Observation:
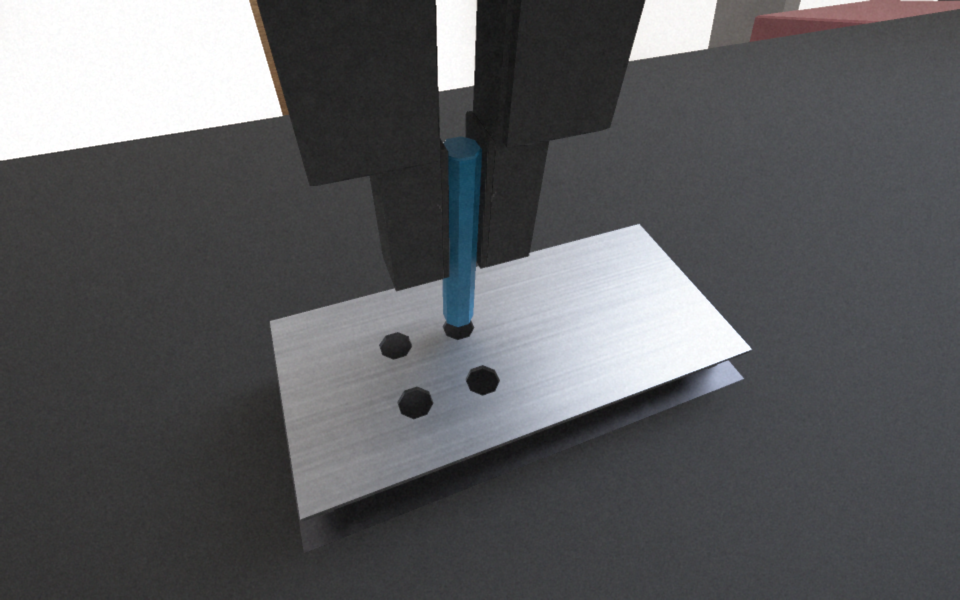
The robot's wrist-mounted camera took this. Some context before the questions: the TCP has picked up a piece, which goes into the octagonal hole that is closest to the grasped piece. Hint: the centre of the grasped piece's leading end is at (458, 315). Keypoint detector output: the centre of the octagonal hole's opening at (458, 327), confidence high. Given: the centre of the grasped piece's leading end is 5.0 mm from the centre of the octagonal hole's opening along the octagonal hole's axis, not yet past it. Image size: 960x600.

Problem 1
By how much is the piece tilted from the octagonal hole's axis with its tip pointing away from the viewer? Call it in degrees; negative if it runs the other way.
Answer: 0

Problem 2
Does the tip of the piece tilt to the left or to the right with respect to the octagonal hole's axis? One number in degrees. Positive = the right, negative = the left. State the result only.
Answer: 0

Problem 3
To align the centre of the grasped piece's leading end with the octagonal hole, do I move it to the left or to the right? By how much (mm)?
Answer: 0.1 mm right

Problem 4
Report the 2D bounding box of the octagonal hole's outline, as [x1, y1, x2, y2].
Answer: [443, 314, 473, 339]

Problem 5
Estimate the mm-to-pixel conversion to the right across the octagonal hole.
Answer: 3.7

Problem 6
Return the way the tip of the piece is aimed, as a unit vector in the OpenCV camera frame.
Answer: [-0.04, 0.63, 0.77]

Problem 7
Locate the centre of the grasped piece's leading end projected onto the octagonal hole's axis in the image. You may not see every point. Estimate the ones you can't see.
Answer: (458, 315)

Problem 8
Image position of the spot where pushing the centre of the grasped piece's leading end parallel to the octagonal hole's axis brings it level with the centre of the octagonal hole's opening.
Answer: (458, 326)

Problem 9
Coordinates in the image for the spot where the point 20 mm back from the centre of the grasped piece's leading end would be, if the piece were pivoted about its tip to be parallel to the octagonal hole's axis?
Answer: (458, 261)
